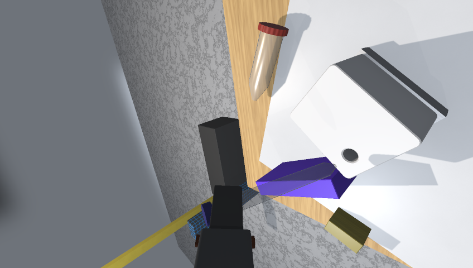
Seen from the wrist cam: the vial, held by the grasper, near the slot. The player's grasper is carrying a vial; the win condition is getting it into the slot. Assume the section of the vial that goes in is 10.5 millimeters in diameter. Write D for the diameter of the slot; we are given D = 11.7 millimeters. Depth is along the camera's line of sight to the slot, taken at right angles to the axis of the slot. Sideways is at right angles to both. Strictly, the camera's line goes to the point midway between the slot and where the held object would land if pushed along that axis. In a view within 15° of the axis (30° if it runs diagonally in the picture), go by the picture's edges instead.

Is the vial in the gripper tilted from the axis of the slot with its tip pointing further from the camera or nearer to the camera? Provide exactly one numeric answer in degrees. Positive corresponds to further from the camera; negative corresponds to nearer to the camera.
-3

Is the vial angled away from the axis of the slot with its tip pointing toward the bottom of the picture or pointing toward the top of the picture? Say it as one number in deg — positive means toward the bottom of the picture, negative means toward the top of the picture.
16
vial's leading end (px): (335, 165)
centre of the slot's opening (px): (349, 155)
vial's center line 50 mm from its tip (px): (281, 186)
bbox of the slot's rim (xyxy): [342, 149, 357, 162]
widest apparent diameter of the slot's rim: 16 px
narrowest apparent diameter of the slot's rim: 12 px
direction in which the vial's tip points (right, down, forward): [0.91, -0.22, 0.36]
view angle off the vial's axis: 46°
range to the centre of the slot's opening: 18.3 cm
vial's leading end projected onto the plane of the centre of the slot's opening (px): (347, 154)
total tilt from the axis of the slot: 16°
